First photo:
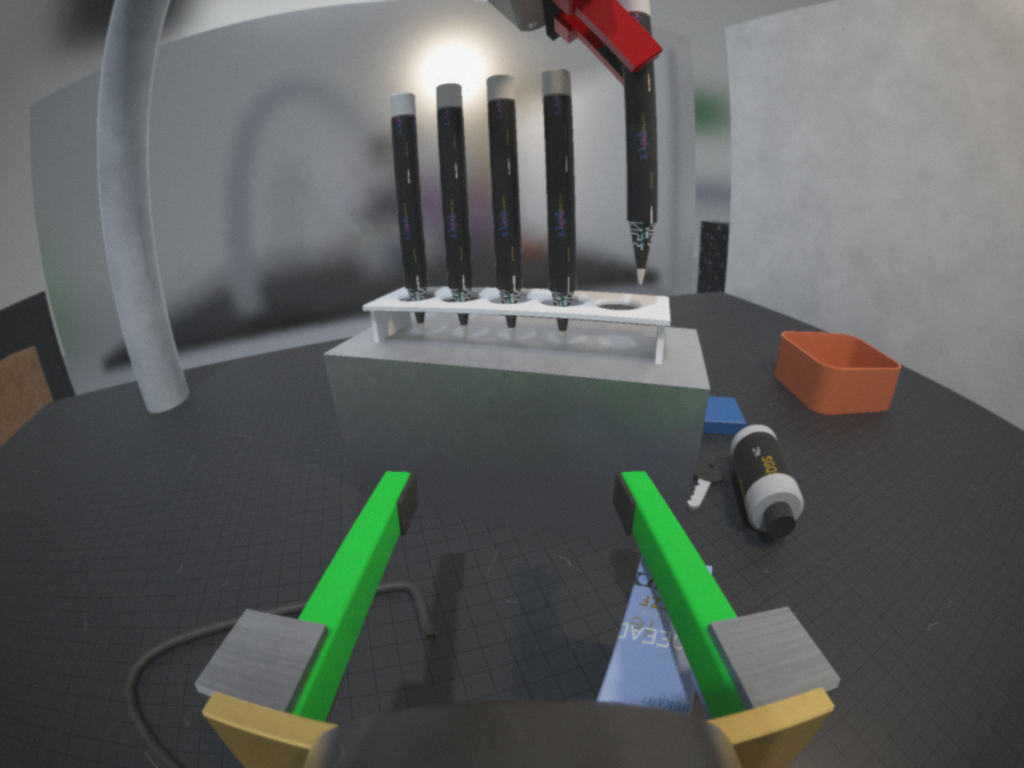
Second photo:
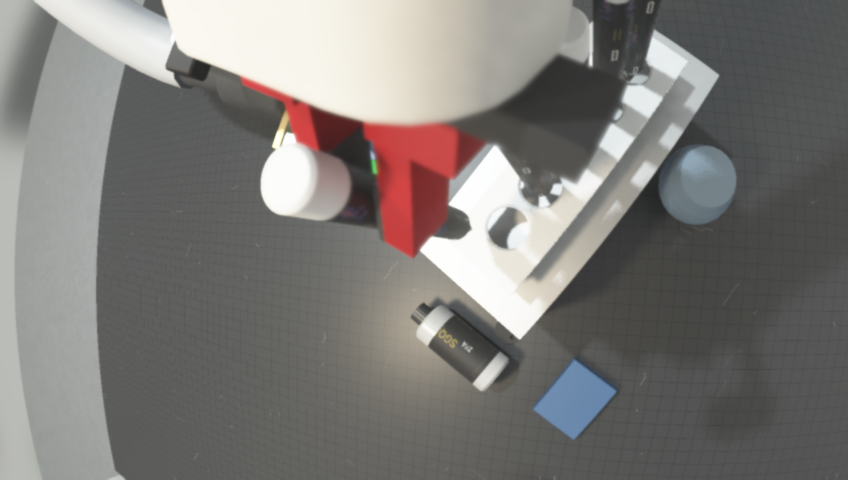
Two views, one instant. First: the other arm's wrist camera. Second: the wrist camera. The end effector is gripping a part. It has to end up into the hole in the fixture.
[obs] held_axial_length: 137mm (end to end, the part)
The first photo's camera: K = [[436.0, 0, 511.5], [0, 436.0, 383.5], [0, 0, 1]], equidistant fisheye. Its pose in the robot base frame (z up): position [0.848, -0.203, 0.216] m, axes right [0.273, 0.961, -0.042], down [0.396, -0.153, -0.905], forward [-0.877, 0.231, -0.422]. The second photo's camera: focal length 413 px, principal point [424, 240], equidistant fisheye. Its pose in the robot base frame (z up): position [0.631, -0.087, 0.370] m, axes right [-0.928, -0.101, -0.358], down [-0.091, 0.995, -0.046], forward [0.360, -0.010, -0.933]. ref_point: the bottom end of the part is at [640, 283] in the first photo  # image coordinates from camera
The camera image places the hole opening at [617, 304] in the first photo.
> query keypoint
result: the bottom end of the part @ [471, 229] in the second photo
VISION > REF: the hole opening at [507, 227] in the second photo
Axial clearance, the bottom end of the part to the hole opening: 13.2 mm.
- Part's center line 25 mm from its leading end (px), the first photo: [641, 228]
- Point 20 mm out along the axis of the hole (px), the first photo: [618, 263]
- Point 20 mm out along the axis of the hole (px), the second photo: [500, 224]
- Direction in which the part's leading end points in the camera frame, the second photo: [0.36, 0.05, 0.93]
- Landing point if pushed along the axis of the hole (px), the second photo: [477, 231]
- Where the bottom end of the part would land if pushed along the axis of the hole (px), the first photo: [639, 311]
